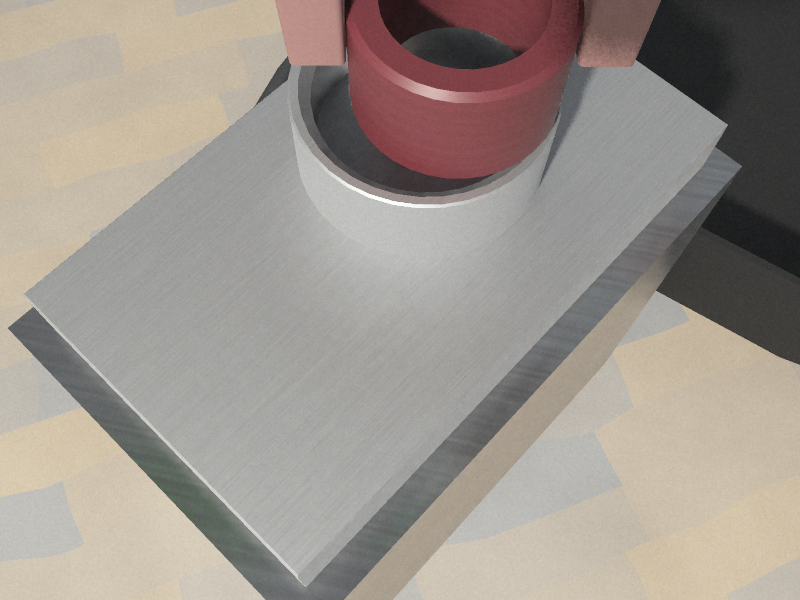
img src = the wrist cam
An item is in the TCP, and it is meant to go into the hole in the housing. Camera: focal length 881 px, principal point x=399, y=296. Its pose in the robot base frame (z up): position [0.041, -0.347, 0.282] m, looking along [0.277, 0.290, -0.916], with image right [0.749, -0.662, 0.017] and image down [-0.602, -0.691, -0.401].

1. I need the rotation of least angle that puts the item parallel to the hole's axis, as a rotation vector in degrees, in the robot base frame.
[0, 1, 0]
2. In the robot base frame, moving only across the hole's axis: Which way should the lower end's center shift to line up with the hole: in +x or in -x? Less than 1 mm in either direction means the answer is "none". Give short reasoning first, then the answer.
Move right ≈ -5.0 mm, along [0.68, -0.73, 0.00]
Move away from the camera ≈ 0.8 mm, along [0.73, 0.68, 0.00]
x: -5.0 × 0.68 + 0.8 × 0.73 = -2.8 mm
Answer: -x
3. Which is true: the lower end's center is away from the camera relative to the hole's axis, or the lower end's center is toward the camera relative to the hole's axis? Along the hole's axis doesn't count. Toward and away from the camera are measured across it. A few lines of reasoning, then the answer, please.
Lower end at x=454, y=87, hole at x=425, y=86
Gap along the axis ≈ 1.4 mm
Pushed straight in, it lands at x=454, y=92
Its miss has a component of 3.8 px toward the camera
Scale that way ≈ 4.83 px/mm
Offset = 3.8 / 4.83 = 0.8 mm
Answer: Toward
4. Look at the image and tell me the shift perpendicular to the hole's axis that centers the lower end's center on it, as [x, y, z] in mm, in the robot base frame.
[-2.9, 4.2, 0.0]
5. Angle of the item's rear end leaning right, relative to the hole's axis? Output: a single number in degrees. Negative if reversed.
0
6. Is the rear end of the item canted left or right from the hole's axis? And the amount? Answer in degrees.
0°
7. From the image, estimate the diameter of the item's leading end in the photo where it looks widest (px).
209 px
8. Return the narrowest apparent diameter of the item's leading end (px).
172 px
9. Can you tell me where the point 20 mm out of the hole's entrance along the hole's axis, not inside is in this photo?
x=430, y=3
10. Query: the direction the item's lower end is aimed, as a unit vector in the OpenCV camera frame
[-0.01, 0.39, 0.92]
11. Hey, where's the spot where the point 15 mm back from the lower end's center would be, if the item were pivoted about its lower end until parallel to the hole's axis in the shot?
x=462, y=26
